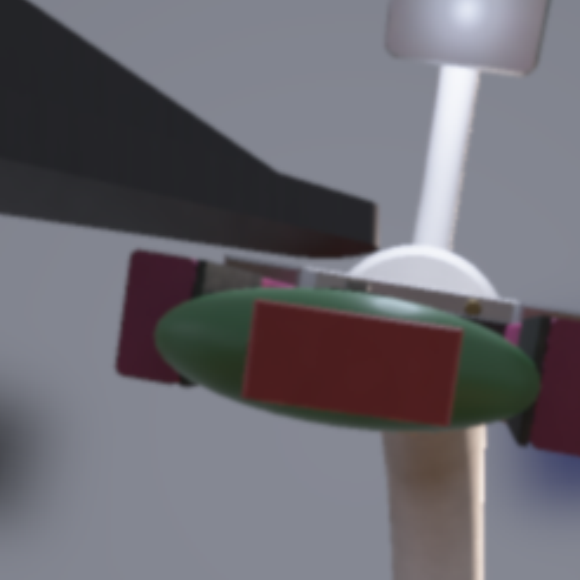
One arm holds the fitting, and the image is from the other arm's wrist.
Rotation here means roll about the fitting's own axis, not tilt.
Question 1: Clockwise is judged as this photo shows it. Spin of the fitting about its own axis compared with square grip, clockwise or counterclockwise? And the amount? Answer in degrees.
Counterclockwise, 1.5°
